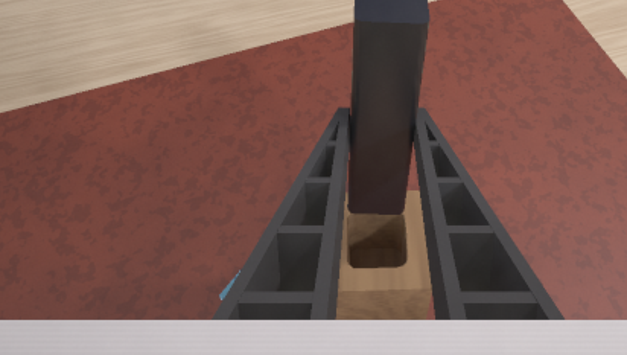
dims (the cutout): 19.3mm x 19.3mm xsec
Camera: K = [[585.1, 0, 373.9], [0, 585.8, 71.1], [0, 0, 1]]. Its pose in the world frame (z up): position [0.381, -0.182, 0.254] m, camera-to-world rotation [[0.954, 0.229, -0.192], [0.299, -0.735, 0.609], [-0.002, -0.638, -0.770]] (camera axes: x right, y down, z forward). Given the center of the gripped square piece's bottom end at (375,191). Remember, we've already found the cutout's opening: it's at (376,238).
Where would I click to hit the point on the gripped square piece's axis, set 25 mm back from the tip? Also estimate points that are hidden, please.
(380,133)
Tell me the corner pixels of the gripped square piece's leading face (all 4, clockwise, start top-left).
(348,169), (402,170), (404,215), (347,213)
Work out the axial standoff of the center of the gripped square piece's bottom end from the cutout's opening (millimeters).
21
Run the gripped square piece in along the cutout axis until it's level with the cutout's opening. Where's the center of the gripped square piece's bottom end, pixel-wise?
(375,221)
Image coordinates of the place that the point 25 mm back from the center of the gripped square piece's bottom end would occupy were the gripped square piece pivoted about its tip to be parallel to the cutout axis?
(375,146)
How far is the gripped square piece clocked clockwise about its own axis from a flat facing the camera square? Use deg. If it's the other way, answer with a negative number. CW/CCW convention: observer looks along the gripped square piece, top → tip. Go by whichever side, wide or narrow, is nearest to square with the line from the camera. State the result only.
-4.1
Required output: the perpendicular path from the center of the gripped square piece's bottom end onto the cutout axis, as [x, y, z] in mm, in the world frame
[1.8, -5.3, 0.0]
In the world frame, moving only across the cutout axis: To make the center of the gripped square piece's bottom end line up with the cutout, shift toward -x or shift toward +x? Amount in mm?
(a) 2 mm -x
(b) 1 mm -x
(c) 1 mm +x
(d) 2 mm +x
d
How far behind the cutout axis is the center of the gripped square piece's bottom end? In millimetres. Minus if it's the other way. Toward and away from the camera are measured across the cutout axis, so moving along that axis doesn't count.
6
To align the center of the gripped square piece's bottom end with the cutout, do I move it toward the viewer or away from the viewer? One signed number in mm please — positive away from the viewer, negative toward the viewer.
-6
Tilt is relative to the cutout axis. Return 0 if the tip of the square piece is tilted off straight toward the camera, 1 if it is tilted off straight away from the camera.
0
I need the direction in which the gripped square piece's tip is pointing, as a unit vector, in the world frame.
[0.01, -0.19, -0.98]
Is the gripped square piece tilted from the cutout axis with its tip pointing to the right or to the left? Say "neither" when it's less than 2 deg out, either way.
left
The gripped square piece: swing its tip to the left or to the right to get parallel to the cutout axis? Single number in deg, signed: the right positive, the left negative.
3.0
